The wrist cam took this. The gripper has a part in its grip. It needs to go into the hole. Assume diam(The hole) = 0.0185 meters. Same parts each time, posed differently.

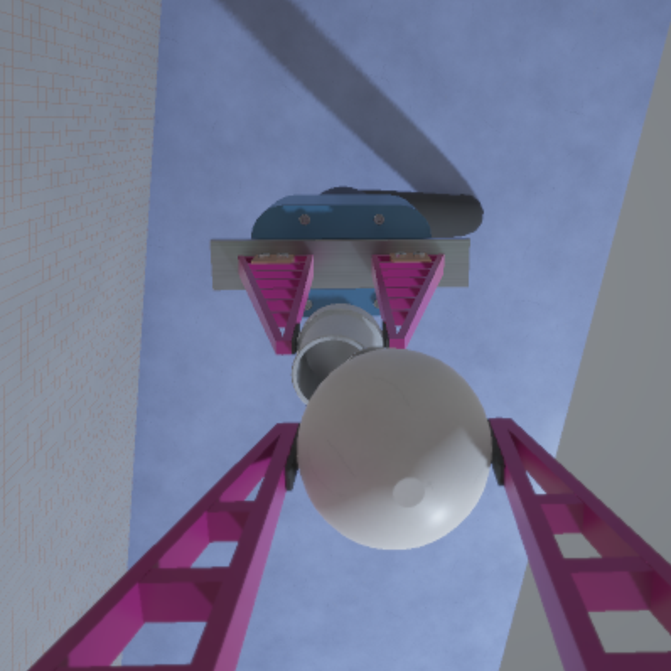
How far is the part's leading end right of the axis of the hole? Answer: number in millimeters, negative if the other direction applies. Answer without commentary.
9.7
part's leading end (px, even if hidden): (374, 378)
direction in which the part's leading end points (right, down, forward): [-0.13, -0.16, 0.98]

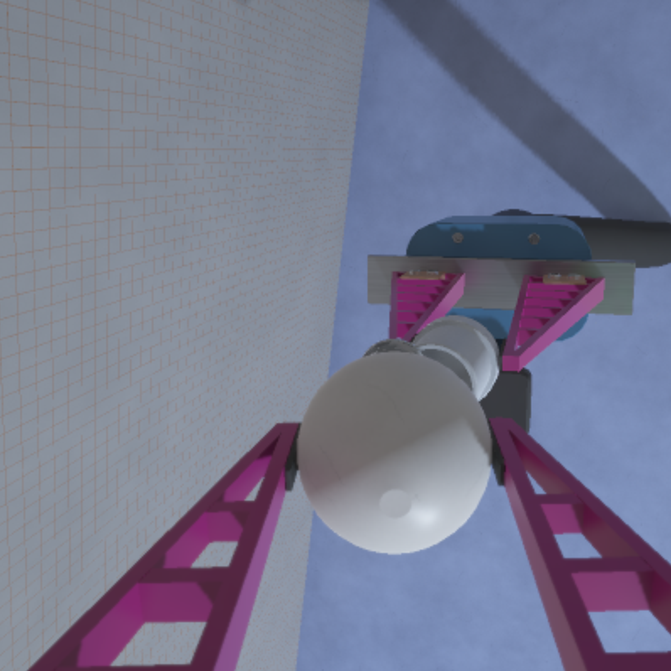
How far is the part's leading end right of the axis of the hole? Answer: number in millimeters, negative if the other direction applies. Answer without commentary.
-9.4
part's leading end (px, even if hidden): (393, 370)
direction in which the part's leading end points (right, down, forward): [-0.01, -0.23, 0.97]

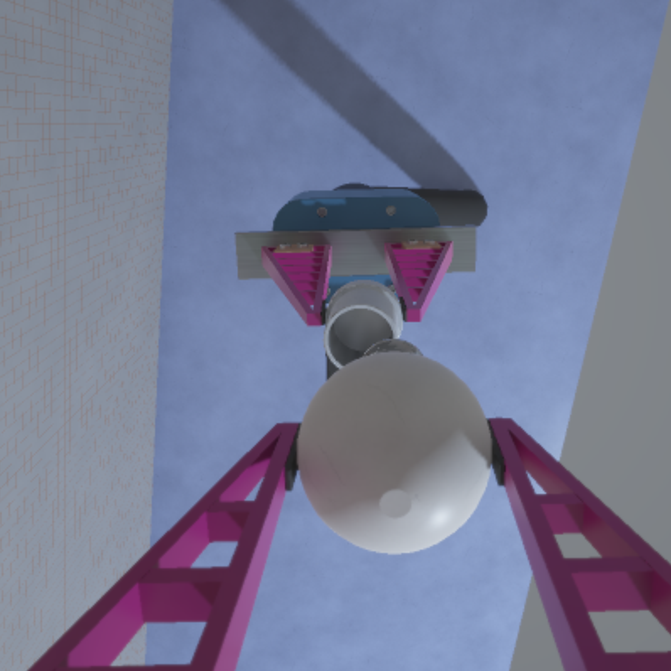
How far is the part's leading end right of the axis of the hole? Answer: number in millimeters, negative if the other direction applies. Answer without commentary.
8.8
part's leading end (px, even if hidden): (393, 370)
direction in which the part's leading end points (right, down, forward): [-0.01, -0.23, 0.97]

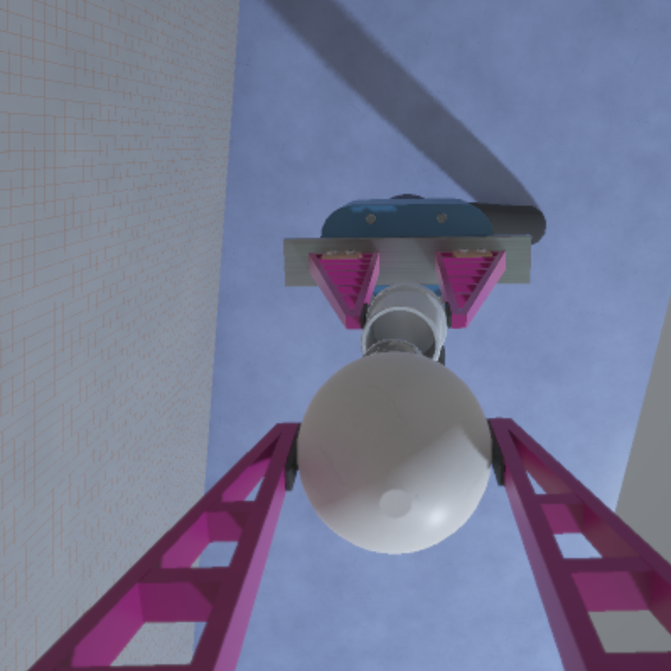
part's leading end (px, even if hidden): (393, 370)
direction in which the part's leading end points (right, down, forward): [-0.01, -0.23, 0.97]

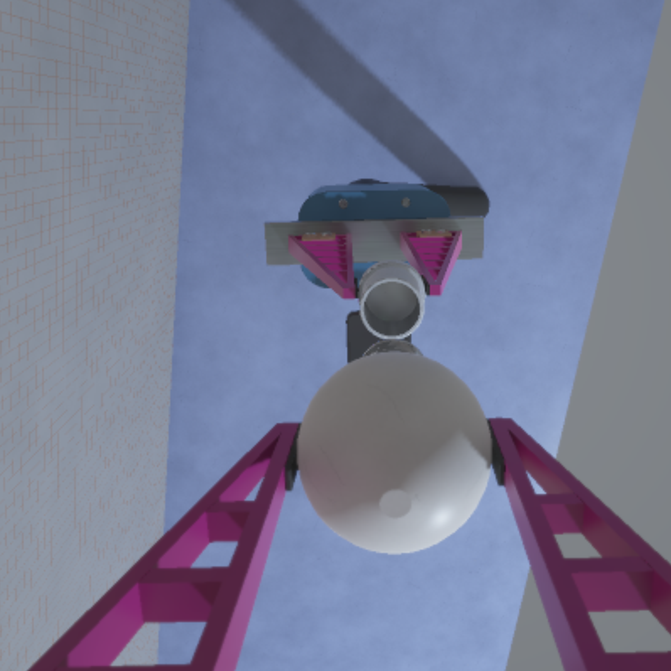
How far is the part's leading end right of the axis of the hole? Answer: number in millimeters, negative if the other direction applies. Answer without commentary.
0.0
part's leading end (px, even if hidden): (393, 370)
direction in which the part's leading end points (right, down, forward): [-0.01, -0.23, 0.97]

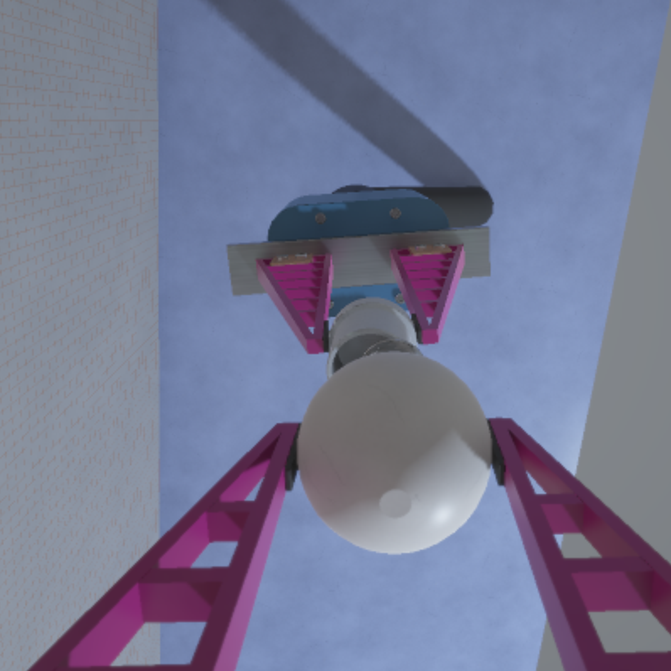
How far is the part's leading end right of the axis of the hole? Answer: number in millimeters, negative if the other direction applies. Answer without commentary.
5.4
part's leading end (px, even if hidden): (393, 370)
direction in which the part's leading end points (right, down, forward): [-0.01, -0.23, 0.97]

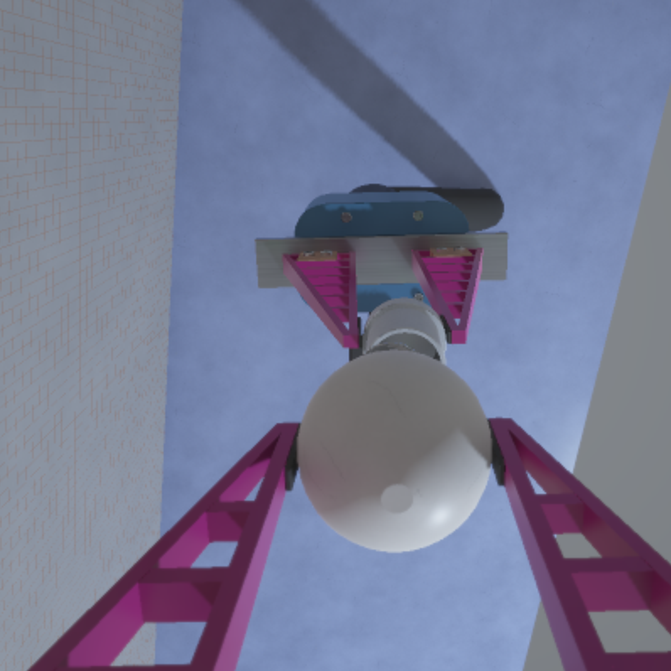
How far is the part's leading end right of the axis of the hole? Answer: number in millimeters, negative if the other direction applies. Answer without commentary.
-3.6
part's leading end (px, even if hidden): (390, 374)
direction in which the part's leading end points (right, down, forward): [-0.03, -0.20, 0.98]
